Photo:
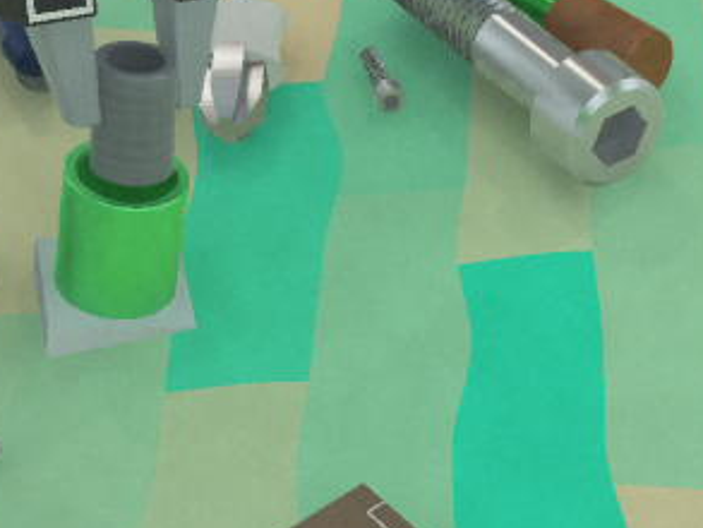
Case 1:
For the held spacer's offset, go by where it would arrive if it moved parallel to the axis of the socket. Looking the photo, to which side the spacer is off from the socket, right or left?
Right
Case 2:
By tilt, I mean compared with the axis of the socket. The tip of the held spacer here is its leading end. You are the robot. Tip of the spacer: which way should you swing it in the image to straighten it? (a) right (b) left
b
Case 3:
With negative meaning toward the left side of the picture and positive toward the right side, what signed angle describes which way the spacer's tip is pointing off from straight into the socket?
+4°
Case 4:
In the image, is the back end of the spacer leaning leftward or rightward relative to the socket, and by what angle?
Leftward, 4°
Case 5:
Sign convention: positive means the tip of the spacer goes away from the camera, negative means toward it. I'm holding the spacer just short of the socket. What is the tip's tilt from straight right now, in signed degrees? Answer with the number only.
-6
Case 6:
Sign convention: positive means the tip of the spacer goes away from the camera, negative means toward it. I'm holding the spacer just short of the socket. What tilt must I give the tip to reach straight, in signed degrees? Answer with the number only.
6
